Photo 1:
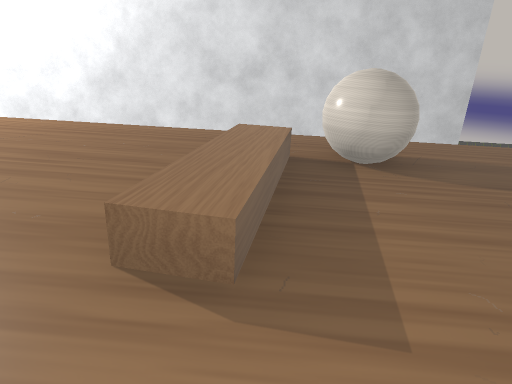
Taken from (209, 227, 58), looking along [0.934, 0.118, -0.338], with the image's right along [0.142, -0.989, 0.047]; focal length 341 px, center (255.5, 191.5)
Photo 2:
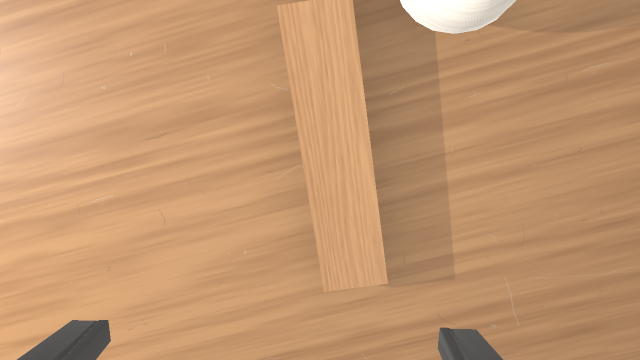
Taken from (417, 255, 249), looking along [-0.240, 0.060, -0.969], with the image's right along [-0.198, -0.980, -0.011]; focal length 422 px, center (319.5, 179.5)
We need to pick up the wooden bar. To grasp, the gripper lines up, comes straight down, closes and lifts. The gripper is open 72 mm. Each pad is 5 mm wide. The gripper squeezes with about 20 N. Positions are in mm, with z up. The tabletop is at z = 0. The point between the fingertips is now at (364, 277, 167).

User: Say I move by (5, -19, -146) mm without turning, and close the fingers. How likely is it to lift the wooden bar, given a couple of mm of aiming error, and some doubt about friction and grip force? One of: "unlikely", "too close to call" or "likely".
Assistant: too close to call

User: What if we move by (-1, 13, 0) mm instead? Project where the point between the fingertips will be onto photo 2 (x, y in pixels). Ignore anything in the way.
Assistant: (218, 346)
